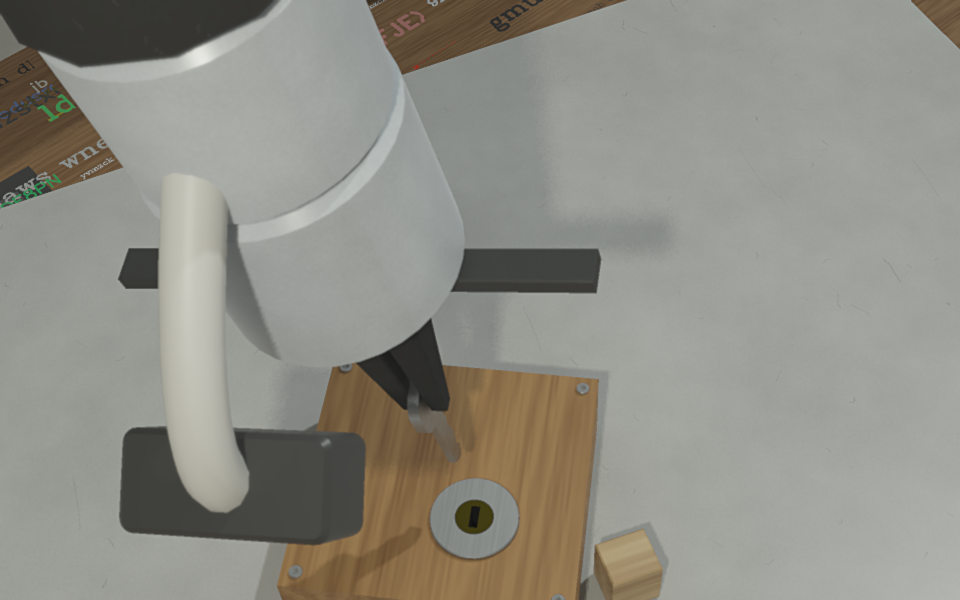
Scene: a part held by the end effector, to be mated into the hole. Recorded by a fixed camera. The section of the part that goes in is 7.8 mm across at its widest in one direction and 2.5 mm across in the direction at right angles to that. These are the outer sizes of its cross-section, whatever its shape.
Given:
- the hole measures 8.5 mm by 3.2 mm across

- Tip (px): (457, 455)
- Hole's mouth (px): (474, 516)
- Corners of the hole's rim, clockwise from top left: (471, 505), (480, 506), (477, 528), (468, 527)
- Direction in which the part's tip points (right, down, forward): [0.23, 0.53, 0.82]
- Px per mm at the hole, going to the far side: 2.5
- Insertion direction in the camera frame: [0.05, 0.61, 0.79]
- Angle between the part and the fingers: 0°
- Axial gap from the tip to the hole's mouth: 28.0 mm
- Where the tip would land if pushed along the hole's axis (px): (461, 497)

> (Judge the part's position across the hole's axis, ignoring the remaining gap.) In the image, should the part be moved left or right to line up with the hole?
Right

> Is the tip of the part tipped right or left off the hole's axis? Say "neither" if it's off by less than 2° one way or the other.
Right

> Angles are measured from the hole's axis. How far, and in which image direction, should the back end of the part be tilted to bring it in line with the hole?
11° to the right

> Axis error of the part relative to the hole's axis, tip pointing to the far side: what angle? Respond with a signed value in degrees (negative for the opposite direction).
+4

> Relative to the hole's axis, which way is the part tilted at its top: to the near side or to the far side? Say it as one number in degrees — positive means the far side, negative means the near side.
-4

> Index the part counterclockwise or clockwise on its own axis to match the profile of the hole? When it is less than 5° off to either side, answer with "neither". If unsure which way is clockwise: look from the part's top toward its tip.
neither

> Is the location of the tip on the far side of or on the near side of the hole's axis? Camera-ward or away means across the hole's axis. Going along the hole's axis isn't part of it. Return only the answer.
Far side
